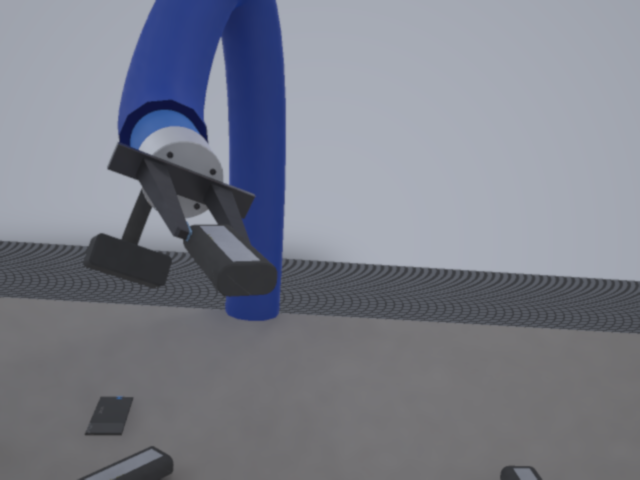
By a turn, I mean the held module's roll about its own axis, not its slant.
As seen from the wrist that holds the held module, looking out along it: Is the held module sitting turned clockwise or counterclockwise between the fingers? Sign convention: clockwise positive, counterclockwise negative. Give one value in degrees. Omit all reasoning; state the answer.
19.3
